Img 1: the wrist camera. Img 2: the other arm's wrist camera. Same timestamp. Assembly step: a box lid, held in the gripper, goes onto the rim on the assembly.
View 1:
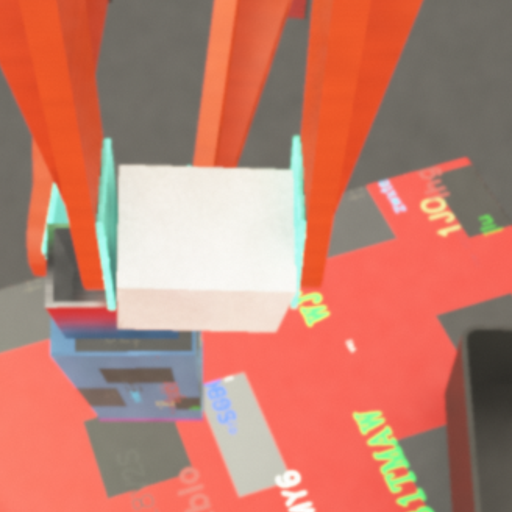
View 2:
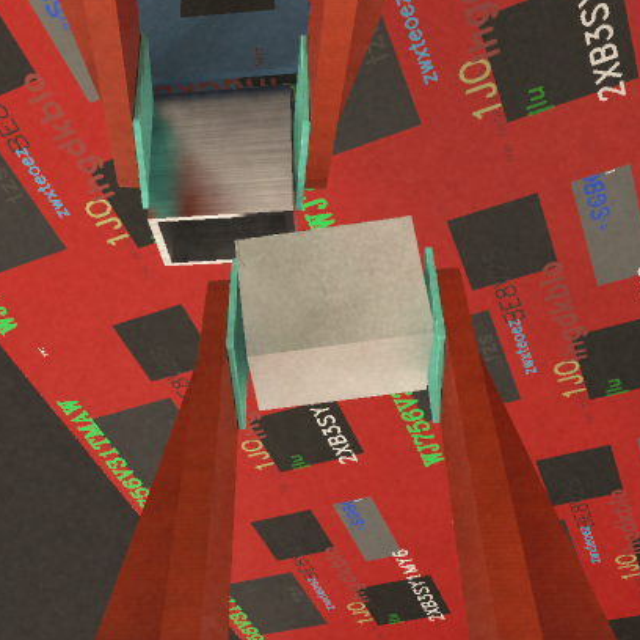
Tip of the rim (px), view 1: [109, 264]
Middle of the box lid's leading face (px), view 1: [197, 276]
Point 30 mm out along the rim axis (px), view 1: [83, 192]
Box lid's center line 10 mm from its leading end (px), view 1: [202, 251]
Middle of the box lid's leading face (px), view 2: [324, 260]
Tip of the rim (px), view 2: [225, 239]
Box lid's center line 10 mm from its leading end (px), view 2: [333, 320]
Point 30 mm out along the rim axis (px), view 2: [224, 434]
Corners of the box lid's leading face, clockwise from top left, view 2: [234, 239], [411, 213], [405, 280], [247, 302]
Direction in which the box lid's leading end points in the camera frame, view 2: [-0.08, -0.89, 0.44]
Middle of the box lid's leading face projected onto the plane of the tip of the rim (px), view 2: [323, 244]
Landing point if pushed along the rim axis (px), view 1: [197, 281]
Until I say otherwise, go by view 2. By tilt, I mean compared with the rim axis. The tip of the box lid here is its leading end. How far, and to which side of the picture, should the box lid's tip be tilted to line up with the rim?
5° to the right
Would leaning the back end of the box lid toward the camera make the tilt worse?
Yes
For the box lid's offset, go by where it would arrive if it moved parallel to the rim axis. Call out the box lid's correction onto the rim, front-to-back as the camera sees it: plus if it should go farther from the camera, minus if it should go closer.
-2.0 mm
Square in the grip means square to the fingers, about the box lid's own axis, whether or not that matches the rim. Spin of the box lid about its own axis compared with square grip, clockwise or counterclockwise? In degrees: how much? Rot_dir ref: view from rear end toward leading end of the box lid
0 degrees
